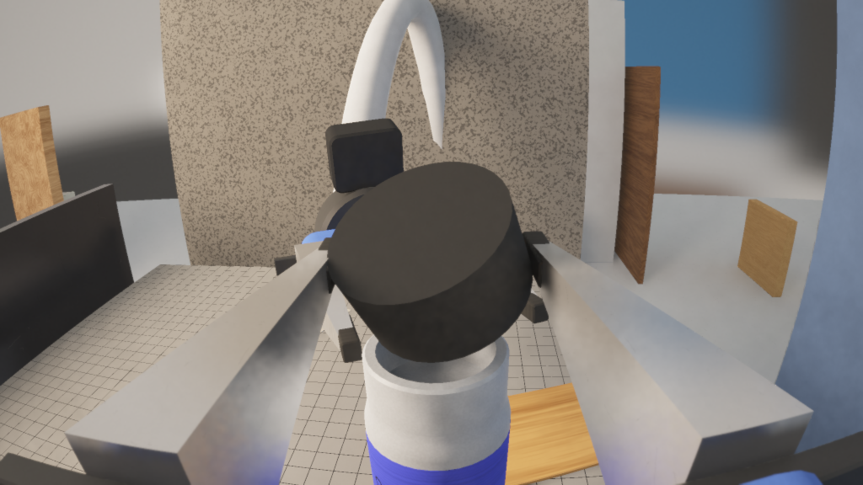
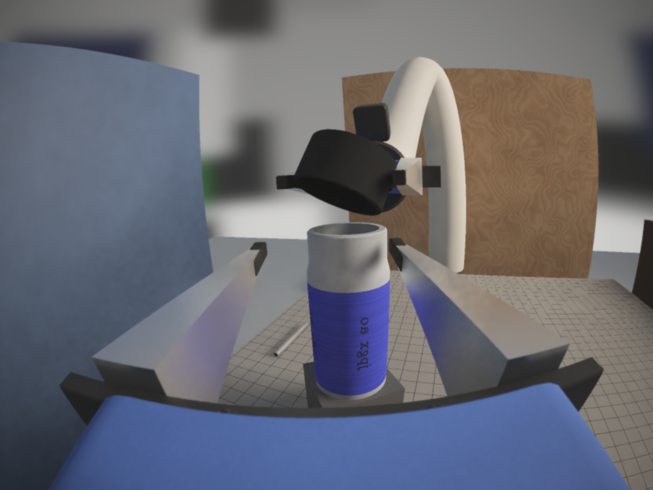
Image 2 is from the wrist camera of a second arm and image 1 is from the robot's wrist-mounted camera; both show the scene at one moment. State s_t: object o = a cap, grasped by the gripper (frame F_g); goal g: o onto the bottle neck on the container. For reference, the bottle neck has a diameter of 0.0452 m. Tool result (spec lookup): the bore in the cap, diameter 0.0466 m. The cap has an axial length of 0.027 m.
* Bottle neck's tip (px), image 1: (435, 347)
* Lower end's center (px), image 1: (447, 287)
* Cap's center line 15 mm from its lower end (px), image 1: (430, 254)
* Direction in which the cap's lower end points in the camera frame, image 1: [0.34, 0.67, 0.66]
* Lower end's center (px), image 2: (336, 196)
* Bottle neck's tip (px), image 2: (346, 228)
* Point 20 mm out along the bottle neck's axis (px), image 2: (345, 192)
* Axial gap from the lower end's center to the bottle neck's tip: 18.3 mm
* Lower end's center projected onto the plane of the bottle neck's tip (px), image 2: (338, 229)
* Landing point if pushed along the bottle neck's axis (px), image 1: (448, 340)
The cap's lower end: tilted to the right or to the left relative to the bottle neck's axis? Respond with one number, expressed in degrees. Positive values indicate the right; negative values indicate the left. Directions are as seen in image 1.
+18
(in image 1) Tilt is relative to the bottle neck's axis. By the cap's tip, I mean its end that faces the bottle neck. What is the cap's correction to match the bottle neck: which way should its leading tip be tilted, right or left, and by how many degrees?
Left, 18 degrees
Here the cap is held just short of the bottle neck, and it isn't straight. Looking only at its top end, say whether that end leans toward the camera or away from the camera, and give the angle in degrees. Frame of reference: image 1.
Toward the camera, 24°
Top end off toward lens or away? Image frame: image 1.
toward
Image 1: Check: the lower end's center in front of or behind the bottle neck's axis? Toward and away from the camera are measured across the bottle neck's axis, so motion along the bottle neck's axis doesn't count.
Behind
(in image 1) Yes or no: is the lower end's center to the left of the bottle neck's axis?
No
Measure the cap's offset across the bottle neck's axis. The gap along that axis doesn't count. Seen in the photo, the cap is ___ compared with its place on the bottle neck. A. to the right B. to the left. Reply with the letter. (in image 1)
A
